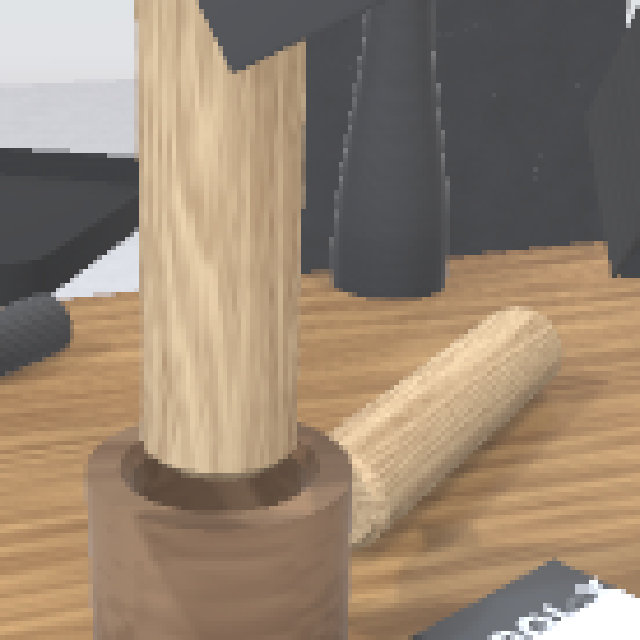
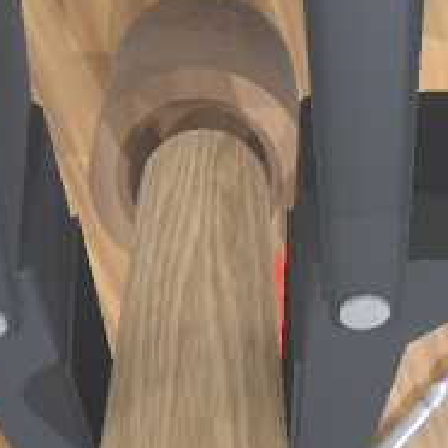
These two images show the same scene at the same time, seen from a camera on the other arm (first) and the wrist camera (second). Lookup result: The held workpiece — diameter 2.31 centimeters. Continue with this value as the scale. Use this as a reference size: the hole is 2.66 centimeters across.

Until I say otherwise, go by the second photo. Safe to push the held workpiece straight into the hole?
Yes. It's lined up and straight, so slide it straight in.
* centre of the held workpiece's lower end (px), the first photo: (219, 450)
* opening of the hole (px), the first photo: (219, 464)
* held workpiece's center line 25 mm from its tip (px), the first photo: (220, 294)
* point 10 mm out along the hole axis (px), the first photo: (219, 404)
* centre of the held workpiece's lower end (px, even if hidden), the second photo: (204, 188)
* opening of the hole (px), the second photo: (199, 182)
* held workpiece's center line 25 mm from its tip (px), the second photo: (201, 251)
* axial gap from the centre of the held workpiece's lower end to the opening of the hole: 2.8 mm
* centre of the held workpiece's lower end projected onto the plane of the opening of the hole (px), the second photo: (204, 182)
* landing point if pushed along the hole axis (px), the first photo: (219, 467)
